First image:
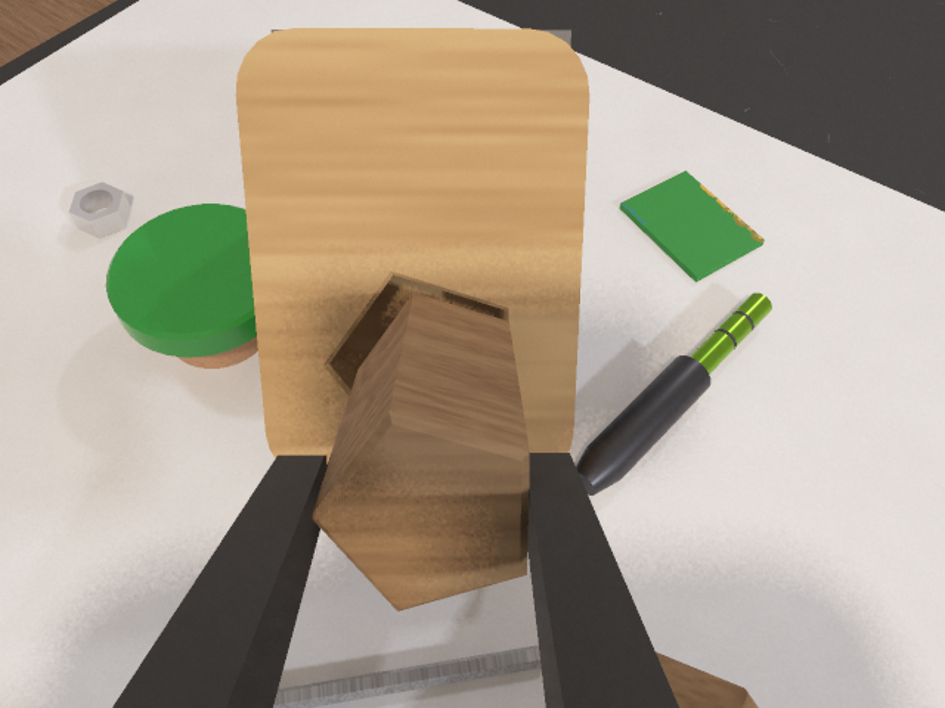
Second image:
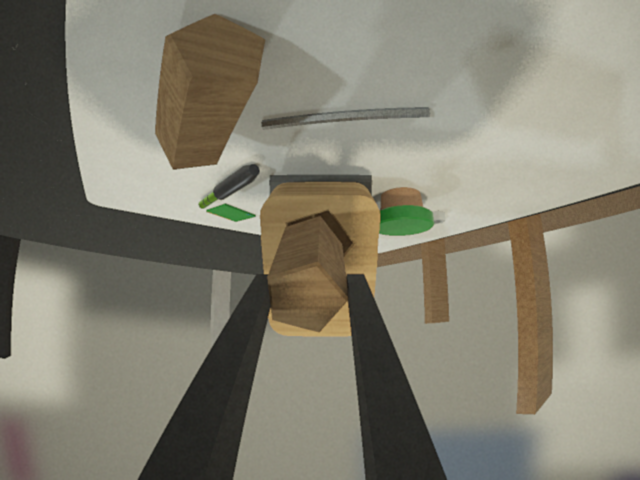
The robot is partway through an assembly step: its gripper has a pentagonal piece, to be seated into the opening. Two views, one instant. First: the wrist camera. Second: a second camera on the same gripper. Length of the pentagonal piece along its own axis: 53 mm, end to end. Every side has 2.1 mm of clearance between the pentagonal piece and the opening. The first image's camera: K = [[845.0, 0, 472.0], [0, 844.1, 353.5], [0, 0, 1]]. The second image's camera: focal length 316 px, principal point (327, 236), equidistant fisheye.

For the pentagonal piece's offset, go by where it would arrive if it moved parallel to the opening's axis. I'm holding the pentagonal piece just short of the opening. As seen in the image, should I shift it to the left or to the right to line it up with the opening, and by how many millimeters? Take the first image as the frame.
To the left, 3.0 mm

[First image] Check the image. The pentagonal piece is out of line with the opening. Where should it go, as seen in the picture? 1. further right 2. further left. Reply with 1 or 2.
2

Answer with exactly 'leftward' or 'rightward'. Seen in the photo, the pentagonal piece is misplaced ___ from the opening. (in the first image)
rightward
